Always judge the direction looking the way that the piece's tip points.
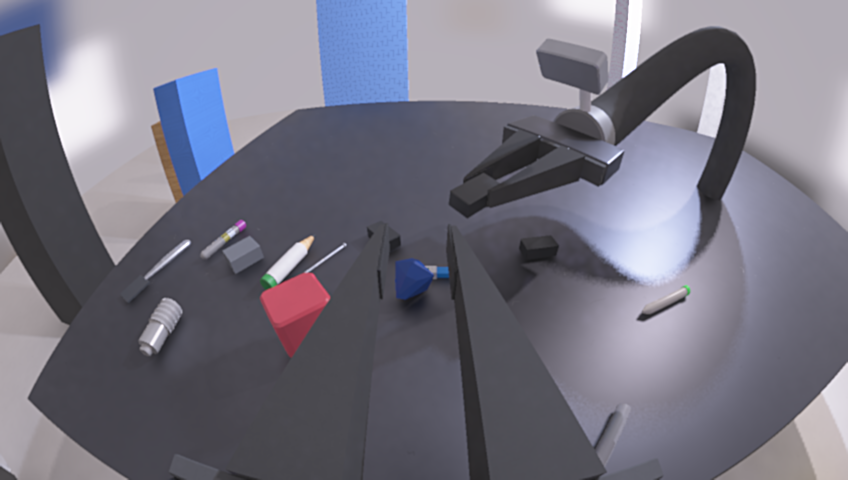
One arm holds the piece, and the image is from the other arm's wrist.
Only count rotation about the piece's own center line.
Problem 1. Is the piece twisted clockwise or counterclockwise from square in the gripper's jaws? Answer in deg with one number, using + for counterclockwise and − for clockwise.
7
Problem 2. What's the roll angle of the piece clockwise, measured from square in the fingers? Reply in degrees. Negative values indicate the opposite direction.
-7
